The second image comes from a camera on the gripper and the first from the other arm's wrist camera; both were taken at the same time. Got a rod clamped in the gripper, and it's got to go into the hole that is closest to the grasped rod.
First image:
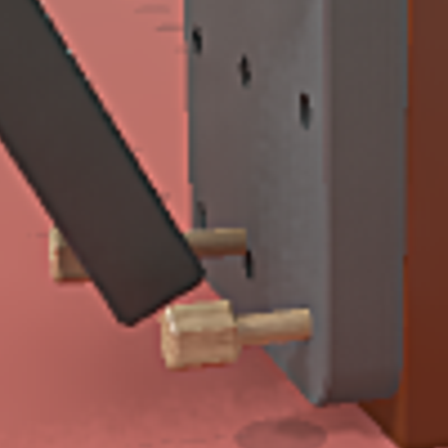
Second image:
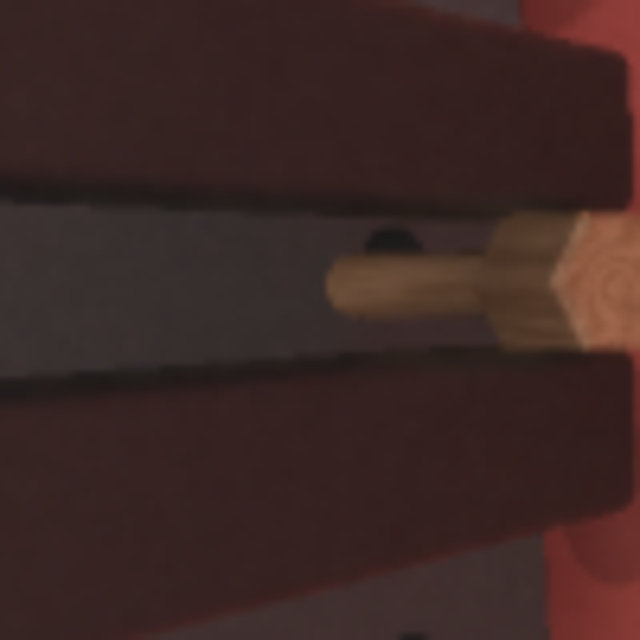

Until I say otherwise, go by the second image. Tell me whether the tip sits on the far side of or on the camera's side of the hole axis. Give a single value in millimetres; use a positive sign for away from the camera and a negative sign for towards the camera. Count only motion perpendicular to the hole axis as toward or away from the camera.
-3.5
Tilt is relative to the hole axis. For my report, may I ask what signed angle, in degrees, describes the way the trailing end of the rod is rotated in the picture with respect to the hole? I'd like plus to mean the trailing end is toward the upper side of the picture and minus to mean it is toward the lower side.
-3.0°
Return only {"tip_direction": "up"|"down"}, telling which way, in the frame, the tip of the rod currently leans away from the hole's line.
{"tip_direction": "up"}
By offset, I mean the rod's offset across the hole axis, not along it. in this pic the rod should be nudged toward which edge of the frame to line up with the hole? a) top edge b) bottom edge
a
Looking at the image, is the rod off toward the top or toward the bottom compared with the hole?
It's off toward the bottom of the image.
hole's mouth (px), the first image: [248, 264]
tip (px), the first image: [243, 241]
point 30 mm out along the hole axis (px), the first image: [57, 284]
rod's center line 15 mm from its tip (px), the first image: [148, 248]
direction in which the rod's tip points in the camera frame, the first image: [0.96, -0.09, 0.25]
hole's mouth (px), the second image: [394, 261]
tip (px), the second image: [354, 284]
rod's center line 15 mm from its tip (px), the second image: [480, 283]
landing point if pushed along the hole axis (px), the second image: [352, 285]
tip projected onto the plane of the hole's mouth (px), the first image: [245, 241]
